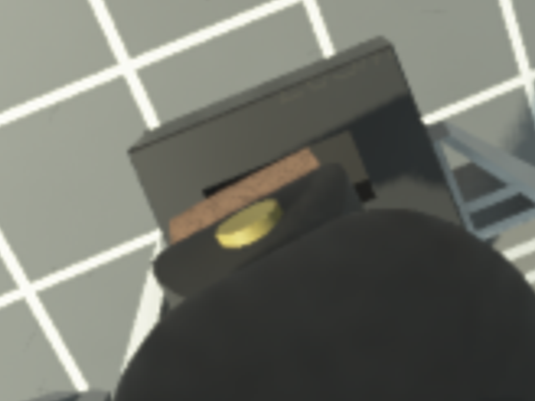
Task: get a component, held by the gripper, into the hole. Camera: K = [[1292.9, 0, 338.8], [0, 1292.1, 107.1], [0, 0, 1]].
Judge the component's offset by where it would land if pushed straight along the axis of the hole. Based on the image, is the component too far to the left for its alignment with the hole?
Yes
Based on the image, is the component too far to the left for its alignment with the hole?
Yes
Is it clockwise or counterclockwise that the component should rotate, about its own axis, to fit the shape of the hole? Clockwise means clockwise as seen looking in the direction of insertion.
clockwise
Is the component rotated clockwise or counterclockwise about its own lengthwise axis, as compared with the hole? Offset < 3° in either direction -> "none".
counterclockwise
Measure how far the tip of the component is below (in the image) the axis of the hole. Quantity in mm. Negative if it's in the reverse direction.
-1
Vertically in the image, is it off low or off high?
High
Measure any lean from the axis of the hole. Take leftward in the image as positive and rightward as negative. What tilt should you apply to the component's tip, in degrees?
-7°
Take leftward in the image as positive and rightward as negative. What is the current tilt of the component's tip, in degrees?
7°
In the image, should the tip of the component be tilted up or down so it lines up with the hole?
down
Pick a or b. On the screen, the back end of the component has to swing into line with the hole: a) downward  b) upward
b
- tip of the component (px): (246, 196)
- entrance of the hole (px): (289, 194)
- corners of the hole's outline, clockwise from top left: (201, 190), (349, 130), (376, 198), (230, 257)
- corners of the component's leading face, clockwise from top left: (200, 202), (277, 161), (292, 190), (216, 231)
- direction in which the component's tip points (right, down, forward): [-0.16, -0.15, 0.98]
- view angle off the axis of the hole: 10°
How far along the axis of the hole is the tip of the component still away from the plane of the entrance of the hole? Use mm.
Hard to tell when looking along the axis: about 0 to 12 mm. A look from the side would help.
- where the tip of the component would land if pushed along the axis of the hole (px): (249, 183)
